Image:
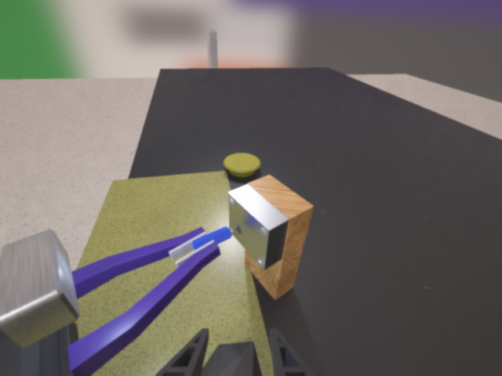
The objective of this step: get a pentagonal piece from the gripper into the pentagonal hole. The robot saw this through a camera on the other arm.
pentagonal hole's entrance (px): (238, 228)
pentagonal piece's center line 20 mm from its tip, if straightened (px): (209, 242)
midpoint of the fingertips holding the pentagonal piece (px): (210, 240)
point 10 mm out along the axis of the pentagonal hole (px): (229, 233)
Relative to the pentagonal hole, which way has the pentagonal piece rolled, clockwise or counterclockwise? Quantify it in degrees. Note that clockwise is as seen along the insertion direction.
Hard to tell from this view: probably between 13 degrees clockwise and 23 degrees counterclockwise. A closer look or another angle would help.
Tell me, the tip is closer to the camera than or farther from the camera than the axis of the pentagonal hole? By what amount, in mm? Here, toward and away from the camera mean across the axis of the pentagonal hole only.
Can't tell exactly from this view: somewhere between 10.0 mm closer and 0.0 mm. A closer look or another angle would help.
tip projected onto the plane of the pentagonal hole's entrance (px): (238, 227)
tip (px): (228, 232)
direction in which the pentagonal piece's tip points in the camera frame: [0.82, -0.30, 0.49]
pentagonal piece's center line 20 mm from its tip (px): (208, 241)
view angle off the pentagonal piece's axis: 69 degrees
